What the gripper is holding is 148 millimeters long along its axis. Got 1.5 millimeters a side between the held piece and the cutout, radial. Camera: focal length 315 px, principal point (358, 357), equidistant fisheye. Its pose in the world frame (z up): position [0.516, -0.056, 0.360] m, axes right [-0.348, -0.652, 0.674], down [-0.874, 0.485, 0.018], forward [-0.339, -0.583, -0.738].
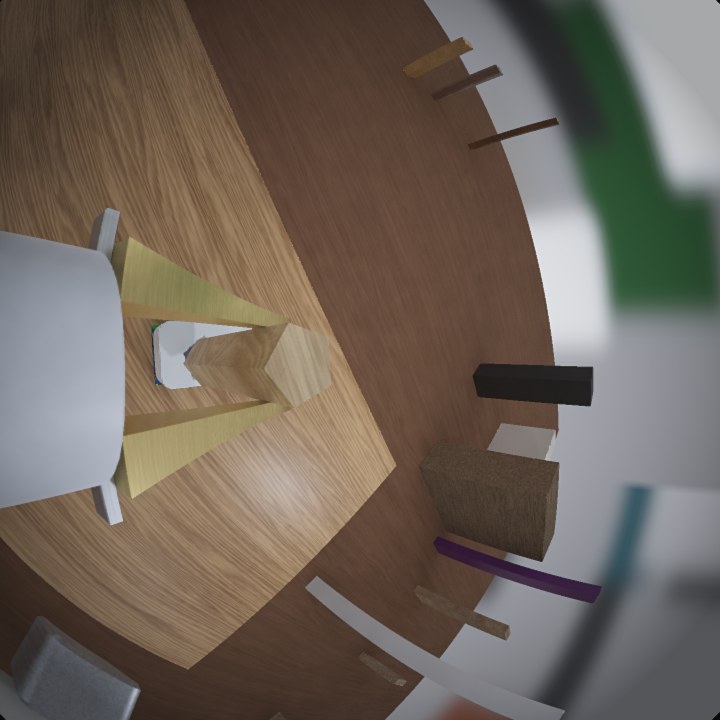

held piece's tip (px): (205, 361)
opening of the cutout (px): (205, 359)
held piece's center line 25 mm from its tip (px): (214, 362)
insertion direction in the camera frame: [-0.67, -0.02, 0.74]
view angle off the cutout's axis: 15°
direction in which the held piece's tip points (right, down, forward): [-0.71, 0.00, 0.70]
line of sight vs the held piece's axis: 17°
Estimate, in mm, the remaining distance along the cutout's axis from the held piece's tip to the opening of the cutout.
Unclear from nearly end-on: probably 19 to 51 mm. A look from the side would help.
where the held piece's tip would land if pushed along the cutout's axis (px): (198, 360)
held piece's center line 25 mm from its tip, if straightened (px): (212, 362)
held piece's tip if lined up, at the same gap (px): (212, 359)
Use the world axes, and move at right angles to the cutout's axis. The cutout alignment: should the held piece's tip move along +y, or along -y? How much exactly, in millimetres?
6.7 mm -y
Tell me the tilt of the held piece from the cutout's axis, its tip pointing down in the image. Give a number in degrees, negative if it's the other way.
1
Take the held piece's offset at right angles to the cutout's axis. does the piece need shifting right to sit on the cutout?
yes
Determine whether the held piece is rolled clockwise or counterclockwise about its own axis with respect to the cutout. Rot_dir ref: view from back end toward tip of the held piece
counterclockwise
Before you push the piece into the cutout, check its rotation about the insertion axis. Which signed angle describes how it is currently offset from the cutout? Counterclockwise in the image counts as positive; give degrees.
+18°
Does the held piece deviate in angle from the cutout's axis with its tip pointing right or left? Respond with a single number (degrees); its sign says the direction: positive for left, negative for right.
3
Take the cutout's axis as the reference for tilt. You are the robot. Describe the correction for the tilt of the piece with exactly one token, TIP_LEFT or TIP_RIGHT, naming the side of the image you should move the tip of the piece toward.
TIP_RIGHT
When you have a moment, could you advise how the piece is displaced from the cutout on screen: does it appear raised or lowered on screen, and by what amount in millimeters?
Lowered, 1.5 mm
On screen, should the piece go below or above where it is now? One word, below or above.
above
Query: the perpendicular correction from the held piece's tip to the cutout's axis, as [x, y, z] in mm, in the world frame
[-1.9, -6.7, 0.0]
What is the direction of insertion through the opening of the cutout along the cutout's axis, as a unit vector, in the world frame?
[0.00, 0.00, -1.00]
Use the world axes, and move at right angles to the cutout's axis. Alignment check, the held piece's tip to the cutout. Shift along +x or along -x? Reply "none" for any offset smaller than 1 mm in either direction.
-x
